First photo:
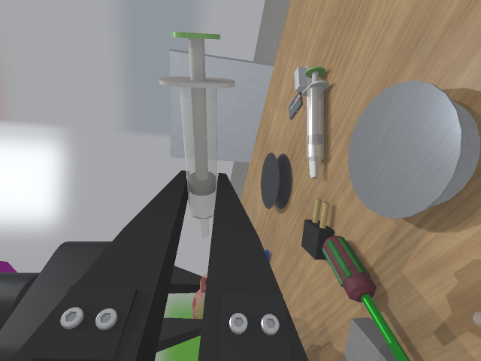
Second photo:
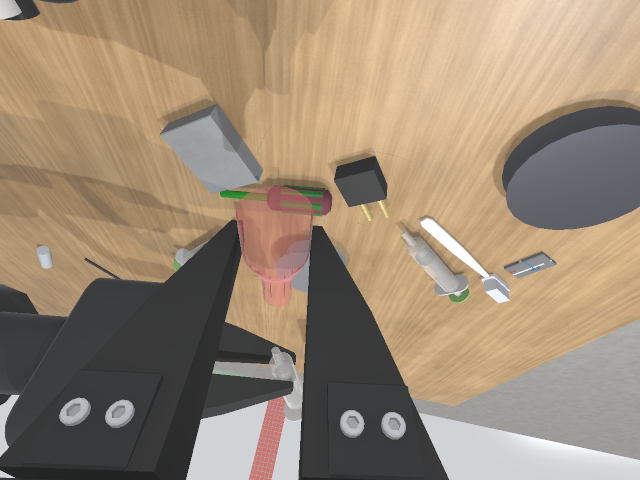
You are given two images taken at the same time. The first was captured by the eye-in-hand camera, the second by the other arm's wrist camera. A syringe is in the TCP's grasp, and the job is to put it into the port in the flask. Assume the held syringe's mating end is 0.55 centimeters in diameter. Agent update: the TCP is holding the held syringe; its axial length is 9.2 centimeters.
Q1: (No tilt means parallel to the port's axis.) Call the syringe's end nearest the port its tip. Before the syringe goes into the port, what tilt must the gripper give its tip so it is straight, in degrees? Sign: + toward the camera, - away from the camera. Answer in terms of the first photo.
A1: -11°
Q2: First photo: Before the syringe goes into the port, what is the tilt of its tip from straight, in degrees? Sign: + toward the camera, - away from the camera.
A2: +11°
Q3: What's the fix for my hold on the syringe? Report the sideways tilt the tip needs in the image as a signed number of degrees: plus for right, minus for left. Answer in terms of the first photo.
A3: -2°
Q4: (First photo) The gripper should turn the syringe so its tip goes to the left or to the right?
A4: So the tip goes to the left.
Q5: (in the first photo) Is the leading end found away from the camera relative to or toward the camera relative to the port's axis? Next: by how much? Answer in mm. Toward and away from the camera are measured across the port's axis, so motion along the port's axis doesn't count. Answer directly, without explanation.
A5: 1.4 mm toward
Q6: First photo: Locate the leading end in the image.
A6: [204, 234]
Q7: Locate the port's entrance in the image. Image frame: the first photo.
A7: [209, 281]
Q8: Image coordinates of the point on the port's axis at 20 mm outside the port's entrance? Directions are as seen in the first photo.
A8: [209, 265]
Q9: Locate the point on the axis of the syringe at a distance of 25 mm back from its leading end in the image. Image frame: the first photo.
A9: [202, 195]
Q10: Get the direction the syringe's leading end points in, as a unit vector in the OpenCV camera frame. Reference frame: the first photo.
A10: [-0.04, 0.87, 0.50]
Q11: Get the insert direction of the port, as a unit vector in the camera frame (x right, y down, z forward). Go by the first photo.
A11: [-0.09, 0.76, 0.64]
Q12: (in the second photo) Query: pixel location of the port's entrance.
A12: [277, 294]
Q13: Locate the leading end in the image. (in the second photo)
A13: [275, 350]
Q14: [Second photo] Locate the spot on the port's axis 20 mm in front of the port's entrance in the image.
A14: [278, 316]
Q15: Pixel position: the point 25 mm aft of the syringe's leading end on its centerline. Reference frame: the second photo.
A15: [283, 369]
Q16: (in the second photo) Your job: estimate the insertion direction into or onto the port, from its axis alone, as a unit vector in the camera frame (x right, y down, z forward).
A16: [0.08, -0.66, -0.75]
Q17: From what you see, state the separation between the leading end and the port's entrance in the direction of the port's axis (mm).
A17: 52.9
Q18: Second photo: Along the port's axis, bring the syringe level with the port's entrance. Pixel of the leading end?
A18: [272, 300]
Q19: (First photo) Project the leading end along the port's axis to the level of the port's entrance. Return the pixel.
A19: [204, 283]
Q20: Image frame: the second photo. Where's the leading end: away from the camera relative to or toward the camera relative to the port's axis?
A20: Toward
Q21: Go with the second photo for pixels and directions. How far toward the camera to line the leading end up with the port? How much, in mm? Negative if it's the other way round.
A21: -2.8
